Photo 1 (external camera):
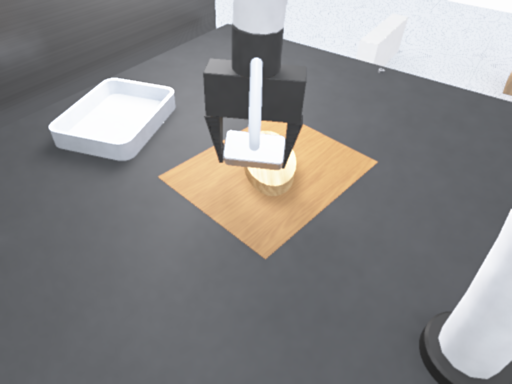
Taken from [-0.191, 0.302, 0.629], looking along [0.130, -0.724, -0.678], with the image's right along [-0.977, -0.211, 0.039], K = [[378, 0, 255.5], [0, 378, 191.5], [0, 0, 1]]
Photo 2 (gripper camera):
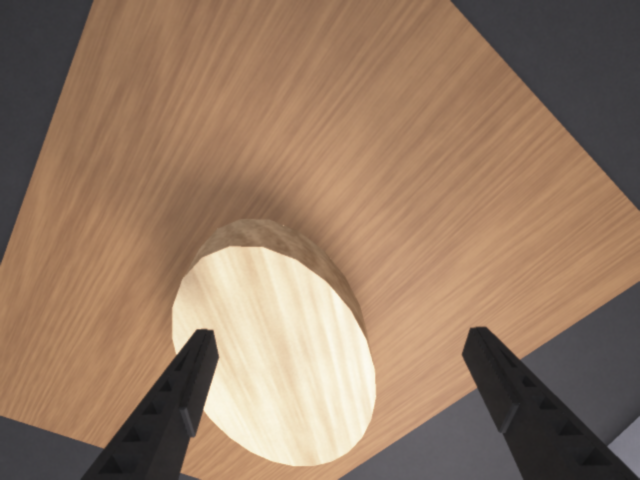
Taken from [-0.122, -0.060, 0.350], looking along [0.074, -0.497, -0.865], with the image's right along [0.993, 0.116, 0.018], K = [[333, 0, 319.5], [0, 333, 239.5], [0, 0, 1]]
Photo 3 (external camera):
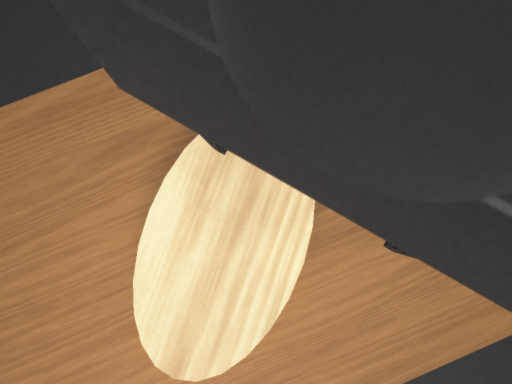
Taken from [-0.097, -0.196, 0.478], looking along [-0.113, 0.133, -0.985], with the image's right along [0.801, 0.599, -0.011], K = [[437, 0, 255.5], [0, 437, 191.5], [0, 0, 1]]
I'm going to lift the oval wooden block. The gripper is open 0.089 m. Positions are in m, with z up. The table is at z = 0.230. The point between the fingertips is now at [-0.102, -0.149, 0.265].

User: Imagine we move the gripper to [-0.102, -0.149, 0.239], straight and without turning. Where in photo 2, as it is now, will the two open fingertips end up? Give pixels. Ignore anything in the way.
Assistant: [232, 295] and [440, 294]

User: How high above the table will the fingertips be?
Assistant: 0.009 m

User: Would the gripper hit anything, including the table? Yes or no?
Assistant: Yes
